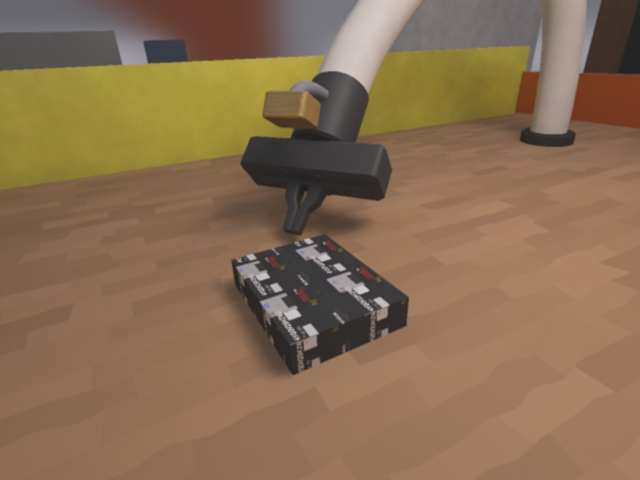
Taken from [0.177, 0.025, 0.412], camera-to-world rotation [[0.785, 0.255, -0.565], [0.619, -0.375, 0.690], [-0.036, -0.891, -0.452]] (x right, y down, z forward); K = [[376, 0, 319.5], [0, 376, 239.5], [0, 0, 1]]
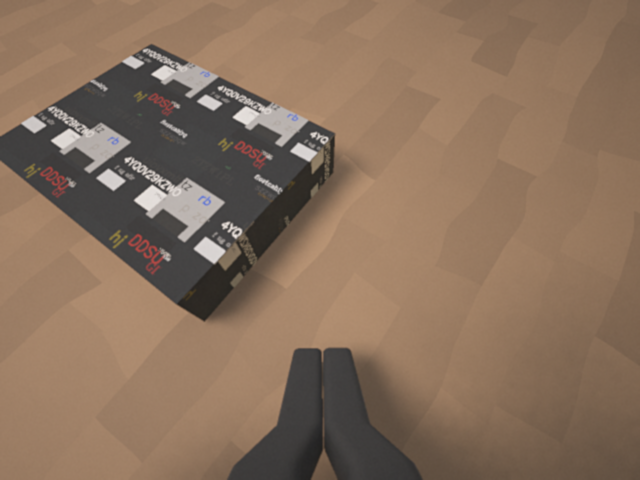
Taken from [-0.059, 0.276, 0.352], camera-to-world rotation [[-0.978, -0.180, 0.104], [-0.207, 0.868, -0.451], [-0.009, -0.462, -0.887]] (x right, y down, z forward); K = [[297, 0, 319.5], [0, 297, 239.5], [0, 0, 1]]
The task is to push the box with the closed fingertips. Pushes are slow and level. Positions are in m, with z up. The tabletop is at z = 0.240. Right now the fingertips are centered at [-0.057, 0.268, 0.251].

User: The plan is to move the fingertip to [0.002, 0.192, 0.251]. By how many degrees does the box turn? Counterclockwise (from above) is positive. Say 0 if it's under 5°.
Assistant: 16

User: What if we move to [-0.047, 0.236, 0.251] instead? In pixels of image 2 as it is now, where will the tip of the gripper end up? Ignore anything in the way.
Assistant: [311, 265]

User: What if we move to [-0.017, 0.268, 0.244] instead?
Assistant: [210, 339]
